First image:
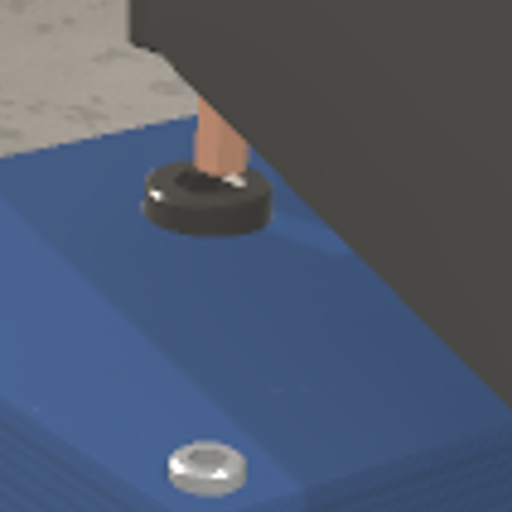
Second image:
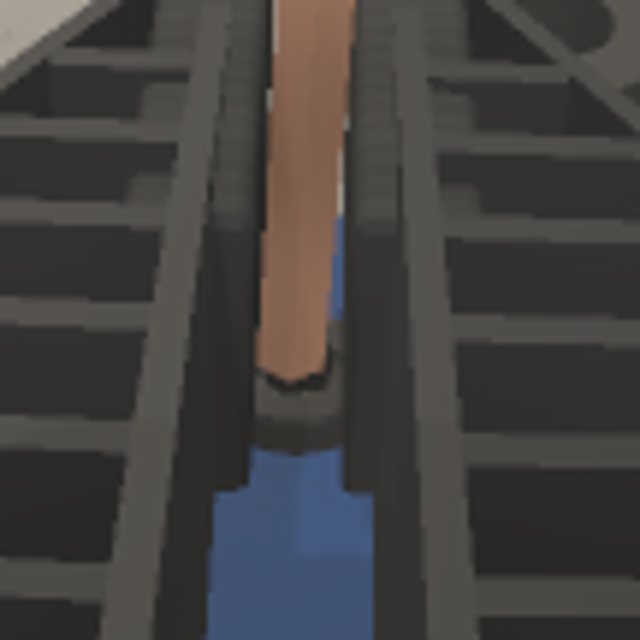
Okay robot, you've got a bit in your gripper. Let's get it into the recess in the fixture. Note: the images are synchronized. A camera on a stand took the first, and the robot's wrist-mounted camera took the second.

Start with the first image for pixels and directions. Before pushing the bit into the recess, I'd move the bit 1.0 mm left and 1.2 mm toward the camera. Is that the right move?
No. That move goes the wrong way. Turn the bit 13° clockwise, as seen from its top. Move the bit 1.0 mm left and 1.2 mm away from the camera. Then push it straight in.
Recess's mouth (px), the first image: [209, 181]
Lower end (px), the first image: [220, 168]
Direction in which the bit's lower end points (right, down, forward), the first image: [-0.10, 0.89, 0.45]
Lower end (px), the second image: [290, 358]
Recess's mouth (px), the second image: [295, 363]
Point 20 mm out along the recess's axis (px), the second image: [303, 130]
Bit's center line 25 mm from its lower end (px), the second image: [311, 53]
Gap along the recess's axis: 1.9 mm
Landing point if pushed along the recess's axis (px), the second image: [290, 378]
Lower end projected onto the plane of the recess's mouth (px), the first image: [220, 187]
